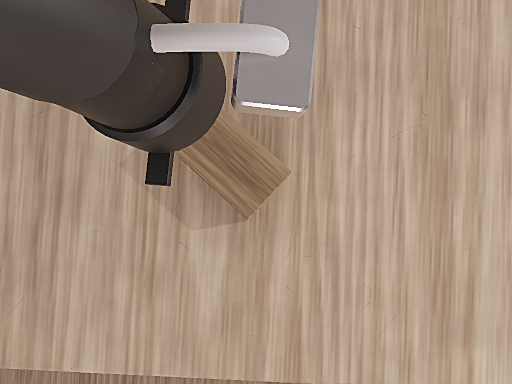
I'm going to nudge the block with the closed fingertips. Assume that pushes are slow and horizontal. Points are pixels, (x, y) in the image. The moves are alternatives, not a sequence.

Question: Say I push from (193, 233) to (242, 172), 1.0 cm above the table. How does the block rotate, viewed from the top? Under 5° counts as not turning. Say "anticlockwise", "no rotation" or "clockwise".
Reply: anticlockwise

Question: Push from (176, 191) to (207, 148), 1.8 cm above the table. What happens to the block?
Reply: It slides, and turns clockwise by about 30° (seen from above).

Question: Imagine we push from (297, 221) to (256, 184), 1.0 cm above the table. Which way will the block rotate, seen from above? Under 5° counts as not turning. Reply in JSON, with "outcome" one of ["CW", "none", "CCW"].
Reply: {"outcome": "none"}
